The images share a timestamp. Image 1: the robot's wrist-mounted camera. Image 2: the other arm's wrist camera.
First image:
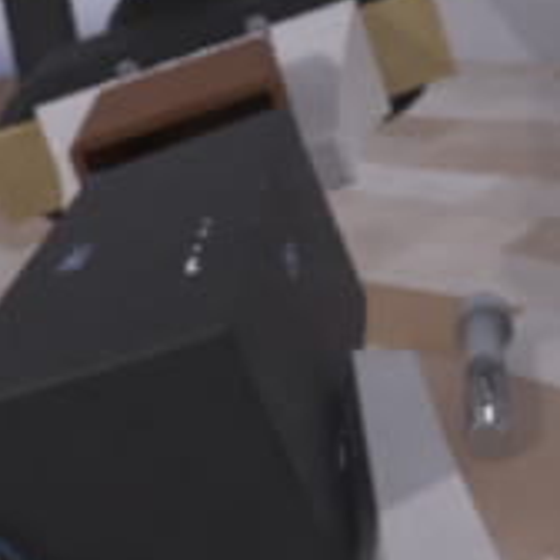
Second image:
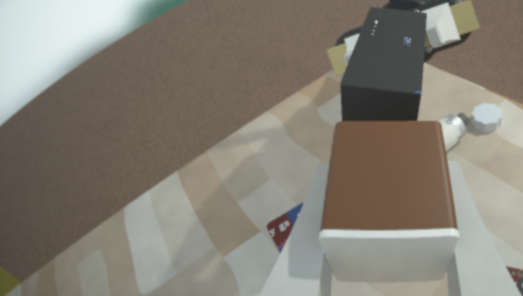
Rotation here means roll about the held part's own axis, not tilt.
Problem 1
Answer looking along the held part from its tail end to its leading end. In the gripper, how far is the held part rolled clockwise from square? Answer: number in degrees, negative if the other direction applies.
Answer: -23.7

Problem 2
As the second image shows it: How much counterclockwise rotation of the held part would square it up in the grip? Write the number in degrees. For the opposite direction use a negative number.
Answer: 23.7

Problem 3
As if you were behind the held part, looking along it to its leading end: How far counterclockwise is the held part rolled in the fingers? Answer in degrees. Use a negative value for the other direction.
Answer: 23.7

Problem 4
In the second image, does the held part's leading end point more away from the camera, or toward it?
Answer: Toward

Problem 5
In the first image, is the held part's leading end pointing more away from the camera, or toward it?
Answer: Away
